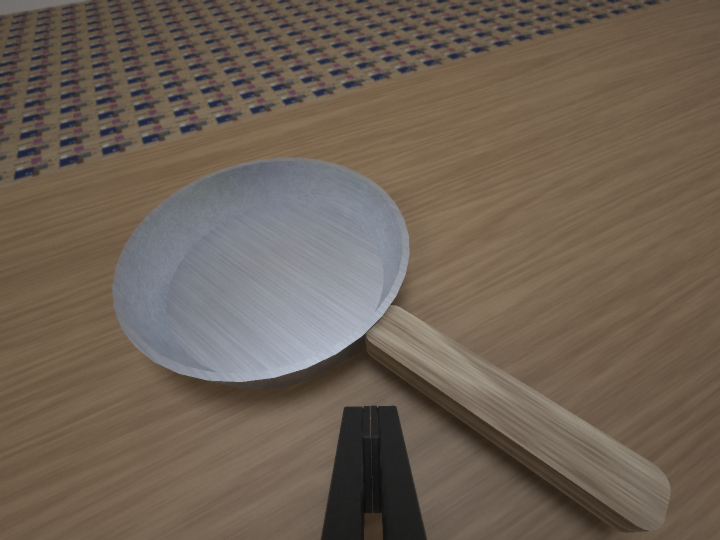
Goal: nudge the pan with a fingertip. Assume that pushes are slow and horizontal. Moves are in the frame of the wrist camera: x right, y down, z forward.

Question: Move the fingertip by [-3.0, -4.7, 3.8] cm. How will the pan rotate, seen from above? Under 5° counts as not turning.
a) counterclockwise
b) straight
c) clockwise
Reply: b

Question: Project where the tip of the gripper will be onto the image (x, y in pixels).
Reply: [305, 300]

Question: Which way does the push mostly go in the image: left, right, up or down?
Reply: up

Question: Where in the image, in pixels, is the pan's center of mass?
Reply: [286, 276]

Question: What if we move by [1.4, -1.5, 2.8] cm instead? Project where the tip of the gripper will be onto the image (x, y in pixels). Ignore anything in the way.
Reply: [400, 374]

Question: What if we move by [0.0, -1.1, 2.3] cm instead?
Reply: [369, 387]
